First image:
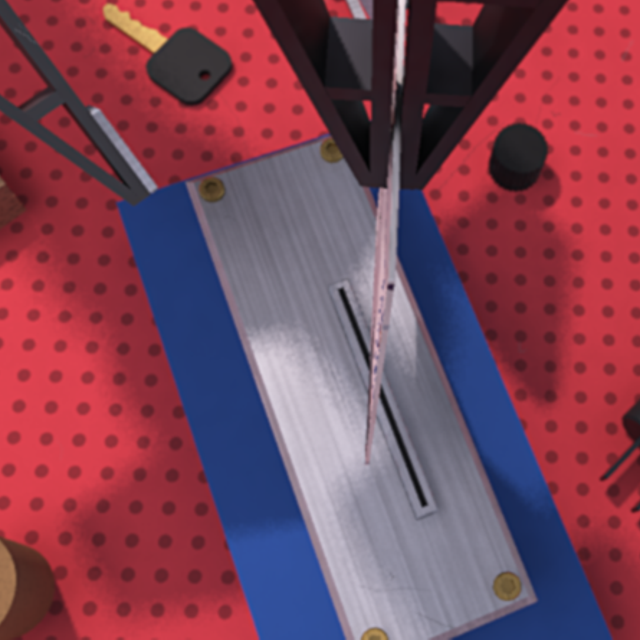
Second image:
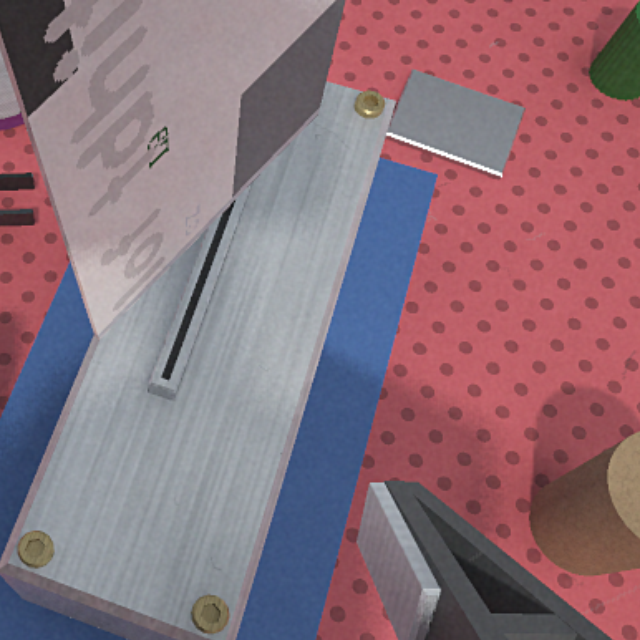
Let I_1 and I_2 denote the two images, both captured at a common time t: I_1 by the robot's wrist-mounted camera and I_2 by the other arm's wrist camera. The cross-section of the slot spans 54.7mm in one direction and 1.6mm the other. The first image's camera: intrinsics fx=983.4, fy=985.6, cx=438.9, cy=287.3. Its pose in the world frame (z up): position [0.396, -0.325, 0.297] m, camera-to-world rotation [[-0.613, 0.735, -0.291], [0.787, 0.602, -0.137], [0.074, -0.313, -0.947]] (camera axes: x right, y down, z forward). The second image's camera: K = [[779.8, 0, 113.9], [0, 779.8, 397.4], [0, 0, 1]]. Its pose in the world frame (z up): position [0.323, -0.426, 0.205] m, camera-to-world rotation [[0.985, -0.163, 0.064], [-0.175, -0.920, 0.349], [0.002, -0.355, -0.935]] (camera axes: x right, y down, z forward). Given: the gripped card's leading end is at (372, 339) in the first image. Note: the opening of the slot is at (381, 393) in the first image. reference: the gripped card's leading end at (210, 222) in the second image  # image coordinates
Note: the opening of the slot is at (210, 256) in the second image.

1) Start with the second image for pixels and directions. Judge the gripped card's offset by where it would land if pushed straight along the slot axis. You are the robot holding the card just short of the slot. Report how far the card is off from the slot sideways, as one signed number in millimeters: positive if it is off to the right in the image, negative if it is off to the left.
-1.4 mm
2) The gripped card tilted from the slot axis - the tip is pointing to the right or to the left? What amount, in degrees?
Right, 5°
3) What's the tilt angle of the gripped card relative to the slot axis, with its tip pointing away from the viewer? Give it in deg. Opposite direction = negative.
5
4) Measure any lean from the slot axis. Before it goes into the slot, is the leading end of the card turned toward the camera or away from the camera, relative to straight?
away
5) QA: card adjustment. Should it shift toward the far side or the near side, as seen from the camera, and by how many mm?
Far side, 7.3 mm
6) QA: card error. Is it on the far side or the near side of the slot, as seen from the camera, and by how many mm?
Near side, 7.3 mm
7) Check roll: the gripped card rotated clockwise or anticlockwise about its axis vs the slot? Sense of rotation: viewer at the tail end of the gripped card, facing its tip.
Clockwise
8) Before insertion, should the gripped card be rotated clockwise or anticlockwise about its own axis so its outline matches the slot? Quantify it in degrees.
Anticlockwise, 23°
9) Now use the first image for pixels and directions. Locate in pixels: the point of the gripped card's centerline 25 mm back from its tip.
(378, 289)
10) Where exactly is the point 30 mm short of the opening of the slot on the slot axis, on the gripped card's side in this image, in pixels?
(384, 362)
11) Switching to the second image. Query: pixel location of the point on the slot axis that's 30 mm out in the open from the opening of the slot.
(233, 155)
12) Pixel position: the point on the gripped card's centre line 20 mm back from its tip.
(212, 150)
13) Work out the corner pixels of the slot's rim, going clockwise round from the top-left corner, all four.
(246, 148), (253, 151), (170, 377), (162, 374)
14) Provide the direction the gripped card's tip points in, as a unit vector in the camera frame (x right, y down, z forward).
[0.10, 0.29, 0.95]
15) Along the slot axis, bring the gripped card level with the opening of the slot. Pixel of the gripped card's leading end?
(196, 287)
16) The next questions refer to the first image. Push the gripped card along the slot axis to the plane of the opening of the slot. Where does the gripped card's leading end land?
(371, 363)
